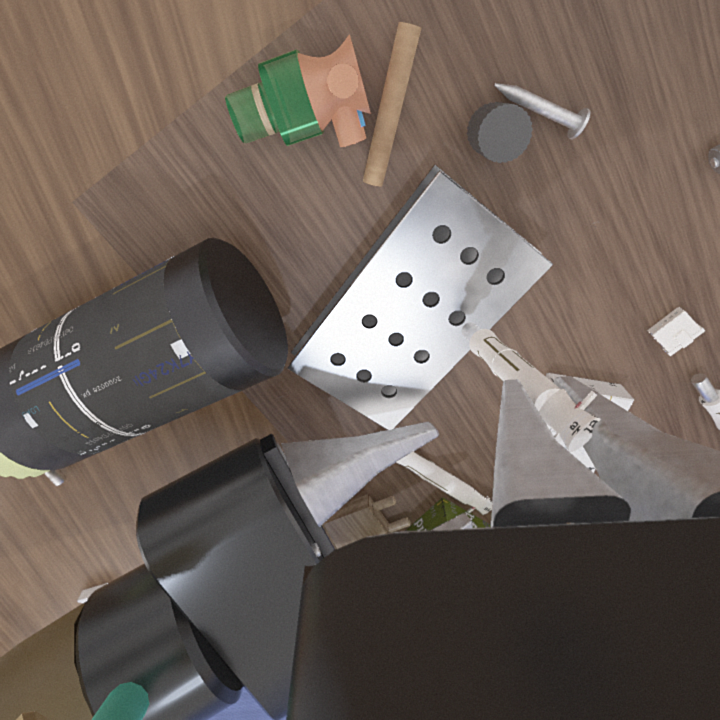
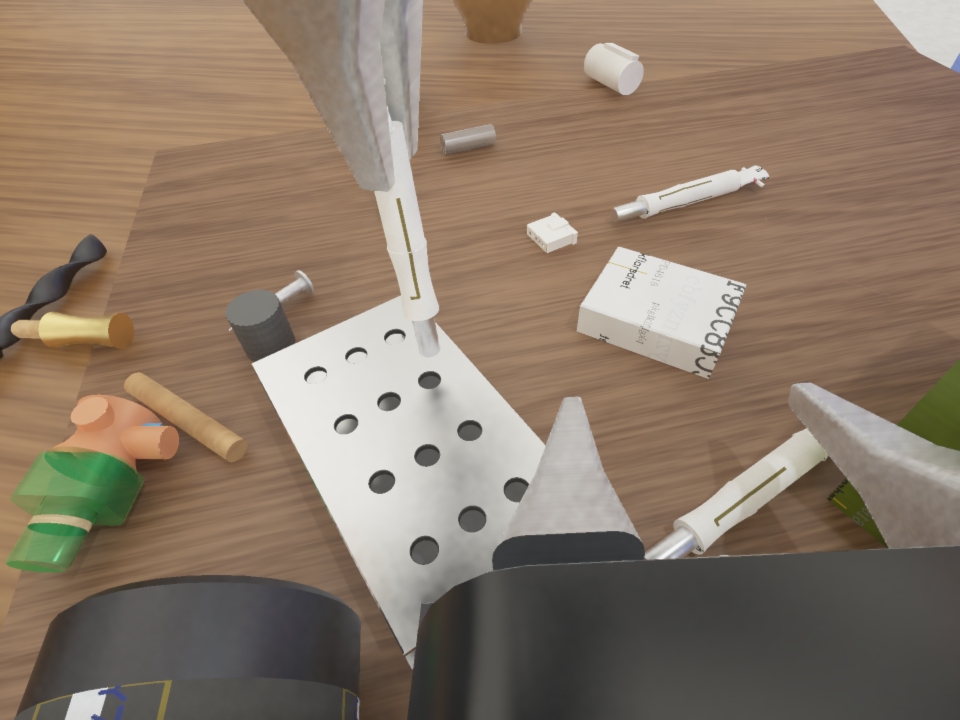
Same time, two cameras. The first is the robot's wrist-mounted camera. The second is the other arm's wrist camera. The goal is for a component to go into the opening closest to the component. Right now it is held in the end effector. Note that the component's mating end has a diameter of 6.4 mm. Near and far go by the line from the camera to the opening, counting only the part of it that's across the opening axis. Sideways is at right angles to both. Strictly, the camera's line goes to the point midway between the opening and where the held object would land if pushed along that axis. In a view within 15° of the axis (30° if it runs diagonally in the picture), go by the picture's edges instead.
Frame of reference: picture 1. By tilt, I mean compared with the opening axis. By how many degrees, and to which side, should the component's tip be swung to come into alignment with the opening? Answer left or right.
10.6 degrees, right
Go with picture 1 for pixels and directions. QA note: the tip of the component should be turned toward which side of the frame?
Right
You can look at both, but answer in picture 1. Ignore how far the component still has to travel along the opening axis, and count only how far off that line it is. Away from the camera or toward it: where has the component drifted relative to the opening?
Away from it
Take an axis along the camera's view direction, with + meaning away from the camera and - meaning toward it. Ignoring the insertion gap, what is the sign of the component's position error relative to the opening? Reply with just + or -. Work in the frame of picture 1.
+
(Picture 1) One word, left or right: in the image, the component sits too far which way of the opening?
right
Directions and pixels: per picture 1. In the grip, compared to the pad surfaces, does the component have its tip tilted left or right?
left
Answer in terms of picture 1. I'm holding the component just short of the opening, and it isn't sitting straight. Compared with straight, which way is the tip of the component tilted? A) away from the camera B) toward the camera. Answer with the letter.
A
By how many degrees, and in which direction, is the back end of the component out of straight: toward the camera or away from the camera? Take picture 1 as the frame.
3.4°, toward the camera
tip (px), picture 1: x=469, y=329
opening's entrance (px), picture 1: x=457, y=318
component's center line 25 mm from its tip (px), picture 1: x=494, y=353
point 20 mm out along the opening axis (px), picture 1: x=466, y=341
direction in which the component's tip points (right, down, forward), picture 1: [-0.13, -0.36, 0.92]
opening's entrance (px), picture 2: x=429, y=379
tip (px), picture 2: x=430, y=350
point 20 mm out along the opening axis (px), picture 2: x=421, y=334
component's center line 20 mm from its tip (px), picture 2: x=417, y=293
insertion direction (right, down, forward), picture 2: [0.04, 0.65, 0.76]
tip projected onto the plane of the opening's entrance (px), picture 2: x=433, y=372
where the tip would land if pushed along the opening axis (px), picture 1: x=464, y=318
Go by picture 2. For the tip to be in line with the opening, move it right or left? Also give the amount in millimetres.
2 mm left
